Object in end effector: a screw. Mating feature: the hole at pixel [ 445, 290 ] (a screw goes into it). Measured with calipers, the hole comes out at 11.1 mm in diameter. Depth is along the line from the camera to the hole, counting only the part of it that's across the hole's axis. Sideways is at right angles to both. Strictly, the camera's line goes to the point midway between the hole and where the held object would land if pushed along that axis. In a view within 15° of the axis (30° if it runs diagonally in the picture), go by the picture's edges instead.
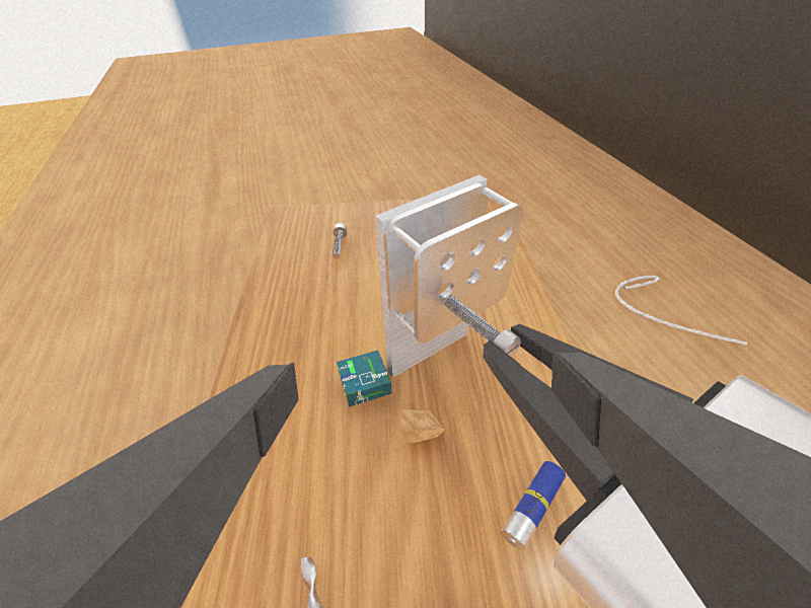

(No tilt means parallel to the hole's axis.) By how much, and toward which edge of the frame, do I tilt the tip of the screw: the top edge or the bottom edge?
3° toward the top edge
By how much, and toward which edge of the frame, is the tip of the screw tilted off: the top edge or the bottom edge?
3° toward the bottom edge
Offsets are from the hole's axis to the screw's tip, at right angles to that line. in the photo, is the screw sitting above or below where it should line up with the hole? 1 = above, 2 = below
2
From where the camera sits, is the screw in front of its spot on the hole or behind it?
behind
